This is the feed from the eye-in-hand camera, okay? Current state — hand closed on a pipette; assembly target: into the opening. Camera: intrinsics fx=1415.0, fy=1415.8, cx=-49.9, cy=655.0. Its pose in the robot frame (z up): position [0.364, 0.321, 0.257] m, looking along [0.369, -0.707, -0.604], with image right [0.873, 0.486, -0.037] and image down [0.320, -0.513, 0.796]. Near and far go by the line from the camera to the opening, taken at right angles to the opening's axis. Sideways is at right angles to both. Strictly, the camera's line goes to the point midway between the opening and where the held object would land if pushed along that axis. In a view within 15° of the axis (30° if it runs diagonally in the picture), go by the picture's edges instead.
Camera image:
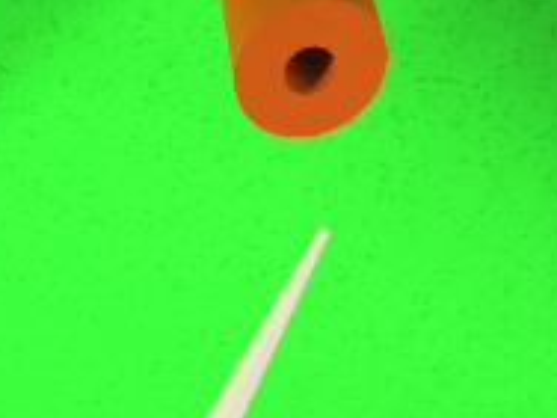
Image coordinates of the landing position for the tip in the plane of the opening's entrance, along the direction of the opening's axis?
(291, 69)

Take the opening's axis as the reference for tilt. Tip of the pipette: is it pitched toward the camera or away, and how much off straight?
Toward, 10°

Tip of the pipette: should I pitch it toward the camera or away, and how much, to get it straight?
Away, 10°

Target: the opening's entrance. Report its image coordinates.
(310, 70)

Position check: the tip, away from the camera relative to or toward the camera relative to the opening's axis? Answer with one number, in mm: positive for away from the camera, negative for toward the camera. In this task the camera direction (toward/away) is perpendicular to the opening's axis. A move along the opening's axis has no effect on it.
-0.9

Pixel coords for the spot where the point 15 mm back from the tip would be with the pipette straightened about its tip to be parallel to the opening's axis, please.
(341, 317)

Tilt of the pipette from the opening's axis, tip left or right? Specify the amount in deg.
32° right

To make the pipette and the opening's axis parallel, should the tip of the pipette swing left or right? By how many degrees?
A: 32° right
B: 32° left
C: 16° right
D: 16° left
B

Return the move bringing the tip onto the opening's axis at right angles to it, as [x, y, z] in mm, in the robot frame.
[2.1, 1.1, 0.0]

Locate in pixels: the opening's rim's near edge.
(305, 48)

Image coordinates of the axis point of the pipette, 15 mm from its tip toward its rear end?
(268, 336)

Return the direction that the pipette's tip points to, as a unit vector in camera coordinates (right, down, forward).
[0.48, -0.85, 0.22]

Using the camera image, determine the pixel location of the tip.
(324, 231)

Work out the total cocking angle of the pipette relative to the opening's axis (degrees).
34
